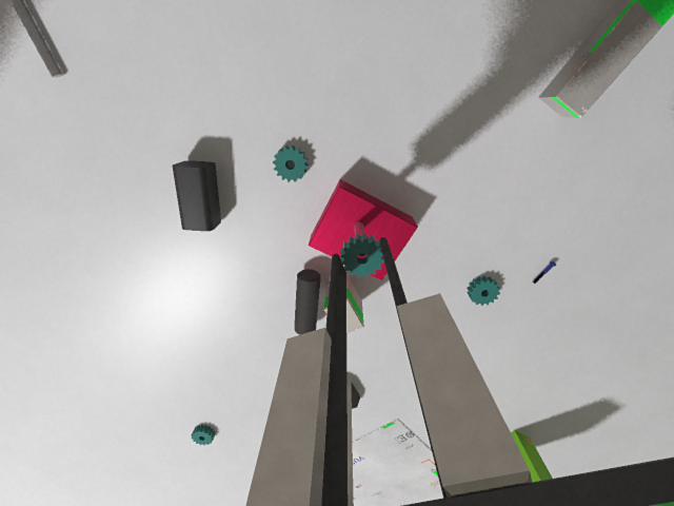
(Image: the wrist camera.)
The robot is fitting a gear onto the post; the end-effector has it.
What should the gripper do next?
It's lined up and straight, so push it straight on.

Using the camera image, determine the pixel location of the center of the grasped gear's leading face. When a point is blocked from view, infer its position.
[361, 252]

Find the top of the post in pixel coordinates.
[361, 251]

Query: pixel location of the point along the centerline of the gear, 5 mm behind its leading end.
[362, 256]

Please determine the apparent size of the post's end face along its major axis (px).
11

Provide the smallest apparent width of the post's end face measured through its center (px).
10

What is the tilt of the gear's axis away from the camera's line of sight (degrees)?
25

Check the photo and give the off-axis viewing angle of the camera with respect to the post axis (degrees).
25

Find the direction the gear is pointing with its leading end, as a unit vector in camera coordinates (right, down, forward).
[0.03, -0.42, 0.91]

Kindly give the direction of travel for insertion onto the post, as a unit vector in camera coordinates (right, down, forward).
[0.03, -0.42, 0.91]

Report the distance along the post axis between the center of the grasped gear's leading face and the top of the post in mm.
1.1 mm

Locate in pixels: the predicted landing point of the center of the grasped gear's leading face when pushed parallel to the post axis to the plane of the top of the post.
[361, 251]

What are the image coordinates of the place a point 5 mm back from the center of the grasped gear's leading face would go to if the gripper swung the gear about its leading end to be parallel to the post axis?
[362, 256]

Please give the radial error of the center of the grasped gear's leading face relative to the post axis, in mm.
0.0
